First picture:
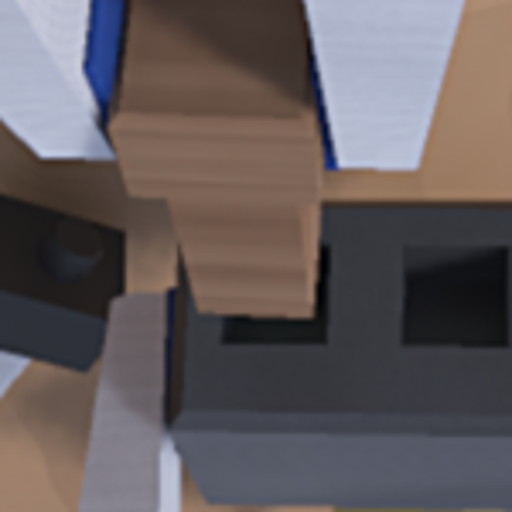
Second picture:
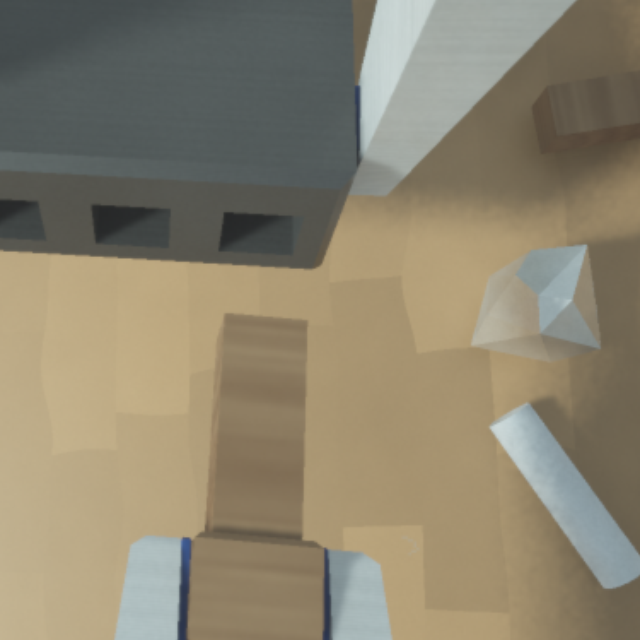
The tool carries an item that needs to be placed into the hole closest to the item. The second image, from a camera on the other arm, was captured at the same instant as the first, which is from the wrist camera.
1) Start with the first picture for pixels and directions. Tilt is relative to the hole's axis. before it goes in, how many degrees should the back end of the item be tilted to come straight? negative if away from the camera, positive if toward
+3°
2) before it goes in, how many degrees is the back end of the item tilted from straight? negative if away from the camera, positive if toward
-3°
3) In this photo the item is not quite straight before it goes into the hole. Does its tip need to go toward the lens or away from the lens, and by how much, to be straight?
Away from the lens, 3°
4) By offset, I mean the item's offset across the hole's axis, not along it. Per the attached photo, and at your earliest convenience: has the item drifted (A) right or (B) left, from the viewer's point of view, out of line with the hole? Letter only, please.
B
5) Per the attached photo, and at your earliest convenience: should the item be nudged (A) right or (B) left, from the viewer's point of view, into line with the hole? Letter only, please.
A
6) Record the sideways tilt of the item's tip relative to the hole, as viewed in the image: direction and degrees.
Left, 2°
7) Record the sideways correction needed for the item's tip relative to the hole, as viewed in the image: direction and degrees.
Right, 2°
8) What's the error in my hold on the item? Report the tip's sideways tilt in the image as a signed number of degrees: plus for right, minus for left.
-2°
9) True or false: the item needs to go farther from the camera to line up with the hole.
True
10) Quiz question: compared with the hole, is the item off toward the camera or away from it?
Toward it
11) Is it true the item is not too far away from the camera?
Yes
